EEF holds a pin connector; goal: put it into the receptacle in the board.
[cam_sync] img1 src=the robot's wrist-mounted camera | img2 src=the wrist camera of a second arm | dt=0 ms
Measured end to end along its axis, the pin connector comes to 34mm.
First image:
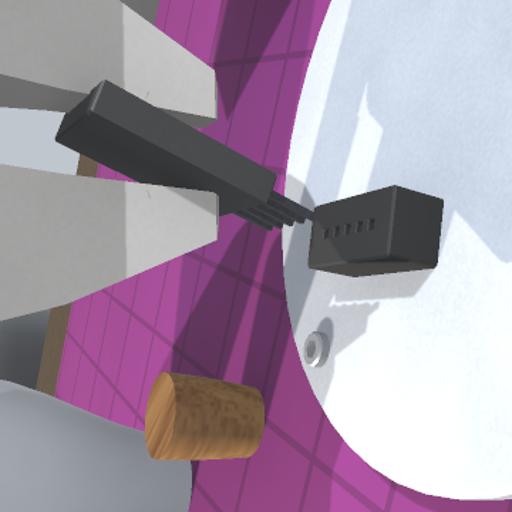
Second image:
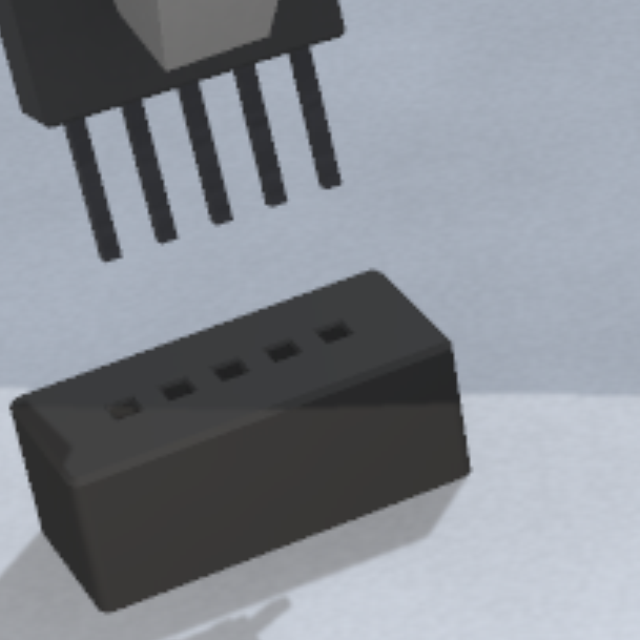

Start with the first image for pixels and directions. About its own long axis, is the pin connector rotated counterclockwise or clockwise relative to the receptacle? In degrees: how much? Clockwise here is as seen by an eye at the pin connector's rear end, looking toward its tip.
0°

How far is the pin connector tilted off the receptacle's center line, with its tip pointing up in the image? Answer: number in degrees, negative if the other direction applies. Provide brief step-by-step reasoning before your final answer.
Tip at (292, 223)
30 mm back along its center line: (107, 127)
If it were straight, that would be at (94, 176)
The difference has a component of 51.0 px up in the image
At about 7.55 px/mm, that's 51.0 / 7.55 = 6.8 mm
Its rear end leans asin(6.8 / 30) = 13° that way, so its tip points down in the image
Final answer: -13

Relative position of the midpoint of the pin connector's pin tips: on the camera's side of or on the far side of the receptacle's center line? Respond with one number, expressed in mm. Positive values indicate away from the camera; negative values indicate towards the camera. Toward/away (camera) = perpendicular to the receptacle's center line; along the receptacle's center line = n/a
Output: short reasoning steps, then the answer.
The first image: tip at (292, 223), receptacle at (347, 229)
The second image: tip at (222, 221), receptacle at (229, 369)
Let g be the gap along the axis, d the offset away from the first image's camera, and s the offset downward in the first image
s ≈ 1.1 mm
In the first image it looks 8.5 mm out along the axis: 0.87 g + 0.5 d = 8.5
In the second image it looks 1.3 mm across the axis (right is positive): -1.0 d + 0.07 s = 1.3
Solving: g = 10.5 mm, d = -1.2 mm
Final answer: -1.2
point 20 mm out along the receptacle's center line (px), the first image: (234, 201)
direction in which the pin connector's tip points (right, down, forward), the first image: [0.76, 0.34, 0.55]
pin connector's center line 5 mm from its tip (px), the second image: (201, 138)
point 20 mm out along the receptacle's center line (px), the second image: (168, 69)
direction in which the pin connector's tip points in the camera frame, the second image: [0.19, 0.85, 0.49]
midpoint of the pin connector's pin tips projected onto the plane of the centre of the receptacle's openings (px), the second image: (252, 374)
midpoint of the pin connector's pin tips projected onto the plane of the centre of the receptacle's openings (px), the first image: (349, 236)

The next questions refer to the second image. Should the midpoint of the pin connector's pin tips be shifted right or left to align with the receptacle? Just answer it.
left

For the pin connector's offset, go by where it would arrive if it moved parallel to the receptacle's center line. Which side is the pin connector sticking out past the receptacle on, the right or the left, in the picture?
right
